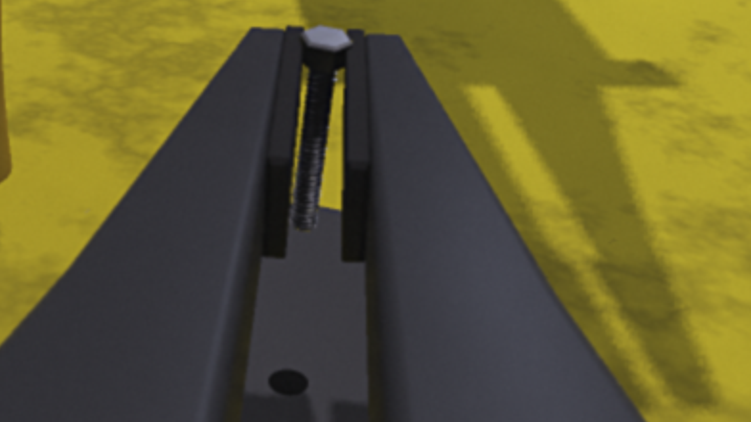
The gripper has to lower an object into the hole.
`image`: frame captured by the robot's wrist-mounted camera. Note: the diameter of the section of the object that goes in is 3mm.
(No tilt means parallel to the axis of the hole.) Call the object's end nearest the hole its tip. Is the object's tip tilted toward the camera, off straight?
No.
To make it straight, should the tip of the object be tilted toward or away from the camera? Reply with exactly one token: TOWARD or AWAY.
TOWARD
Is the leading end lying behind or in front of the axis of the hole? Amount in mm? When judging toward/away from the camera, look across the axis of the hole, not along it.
behind, 3.1 mm
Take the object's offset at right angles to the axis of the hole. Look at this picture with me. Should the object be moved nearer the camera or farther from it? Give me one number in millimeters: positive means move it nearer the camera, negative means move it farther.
+3.1 mm
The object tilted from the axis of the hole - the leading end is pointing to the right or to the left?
left
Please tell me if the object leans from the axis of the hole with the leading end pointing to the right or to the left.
left
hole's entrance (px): (288, 382)
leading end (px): (302, 224)
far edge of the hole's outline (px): (289, 369)
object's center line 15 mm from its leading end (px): (318, 99)
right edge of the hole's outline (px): (308, 384)
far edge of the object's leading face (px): (303, 216)
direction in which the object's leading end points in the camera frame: [-0.11, 0.94, 0.34]
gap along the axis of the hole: 17.4 mm
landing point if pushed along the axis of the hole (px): (290, 364)
